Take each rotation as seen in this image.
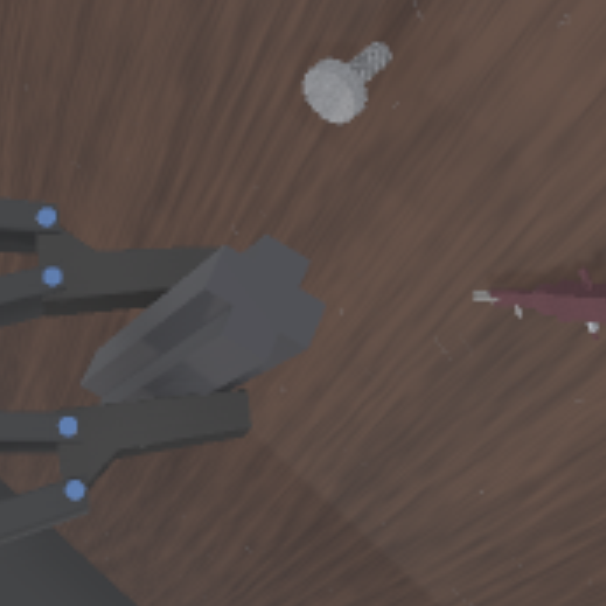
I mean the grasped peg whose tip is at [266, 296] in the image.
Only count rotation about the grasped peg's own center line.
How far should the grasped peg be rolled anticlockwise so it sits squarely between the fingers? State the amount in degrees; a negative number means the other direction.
+31.7
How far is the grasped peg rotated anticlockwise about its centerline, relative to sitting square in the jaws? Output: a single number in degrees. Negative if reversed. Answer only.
-31.7
